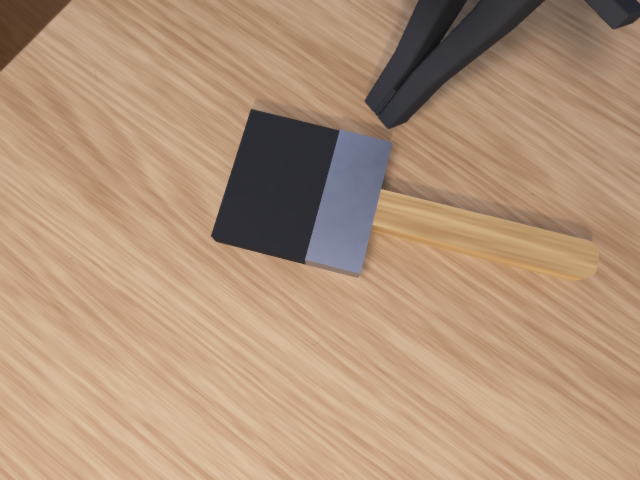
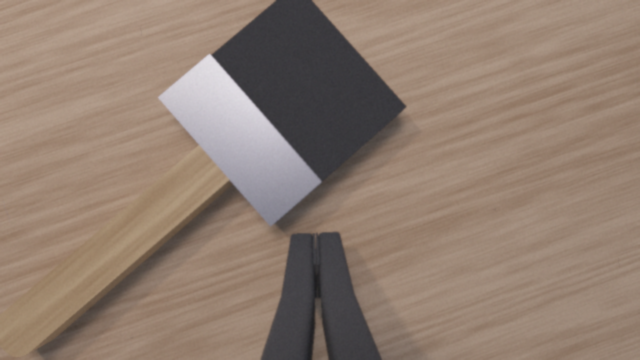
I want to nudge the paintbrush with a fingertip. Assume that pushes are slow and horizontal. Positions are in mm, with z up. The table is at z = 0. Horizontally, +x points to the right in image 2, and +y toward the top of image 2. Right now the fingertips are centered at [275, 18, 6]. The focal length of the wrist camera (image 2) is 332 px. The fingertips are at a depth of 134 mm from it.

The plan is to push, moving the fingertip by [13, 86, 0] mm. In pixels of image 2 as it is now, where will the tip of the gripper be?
[348, 40]

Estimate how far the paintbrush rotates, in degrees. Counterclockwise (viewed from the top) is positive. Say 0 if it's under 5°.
23
